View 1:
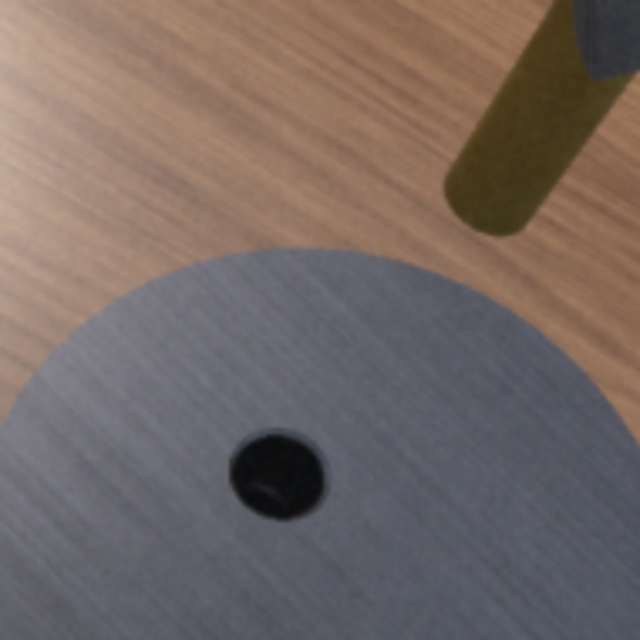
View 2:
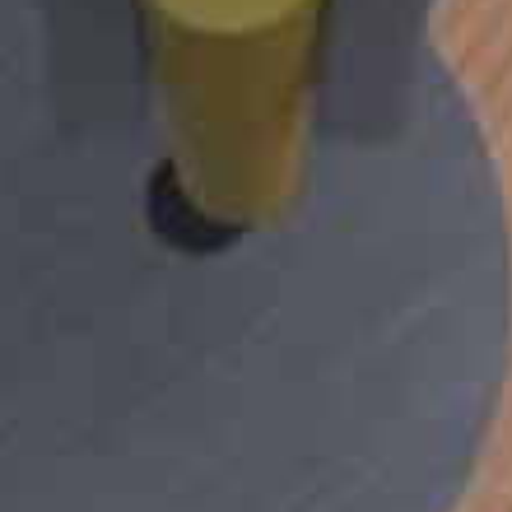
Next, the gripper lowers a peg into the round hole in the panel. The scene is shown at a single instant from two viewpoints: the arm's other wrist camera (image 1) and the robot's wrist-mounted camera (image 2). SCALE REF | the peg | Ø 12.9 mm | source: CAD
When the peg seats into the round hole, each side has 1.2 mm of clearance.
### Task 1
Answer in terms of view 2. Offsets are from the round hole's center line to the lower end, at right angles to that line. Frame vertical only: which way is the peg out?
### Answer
Toward the bottom

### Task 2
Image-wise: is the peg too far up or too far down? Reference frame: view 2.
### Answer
Too far down
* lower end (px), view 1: [488, 197]
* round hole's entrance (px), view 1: [281, 473]
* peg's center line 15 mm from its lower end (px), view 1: [533, 129]
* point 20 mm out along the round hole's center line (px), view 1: [317, 415]
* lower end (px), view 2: [237, 164]
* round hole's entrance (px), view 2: [198, 199]
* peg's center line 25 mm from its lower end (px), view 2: [235, 110]
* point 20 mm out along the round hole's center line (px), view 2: [195, 172]
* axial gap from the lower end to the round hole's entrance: 70.5 mm
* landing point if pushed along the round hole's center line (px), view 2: [237, 261]
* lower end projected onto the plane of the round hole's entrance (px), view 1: [328, 440]

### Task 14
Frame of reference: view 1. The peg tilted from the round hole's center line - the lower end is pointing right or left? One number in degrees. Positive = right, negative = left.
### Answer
0

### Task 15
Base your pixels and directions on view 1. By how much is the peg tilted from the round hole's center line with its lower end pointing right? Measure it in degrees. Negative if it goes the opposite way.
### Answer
0

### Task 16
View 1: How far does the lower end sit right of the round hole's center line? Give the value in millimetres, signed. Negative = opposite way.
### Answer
3.6

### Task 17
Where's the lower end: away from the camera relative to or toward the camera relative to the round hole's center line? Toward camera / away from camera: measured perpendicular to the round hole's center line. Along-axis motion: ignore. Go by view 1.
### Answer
away

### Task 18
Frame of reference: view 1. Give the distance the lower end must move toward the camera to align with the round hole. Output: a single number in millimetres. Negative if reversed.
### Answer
10.0
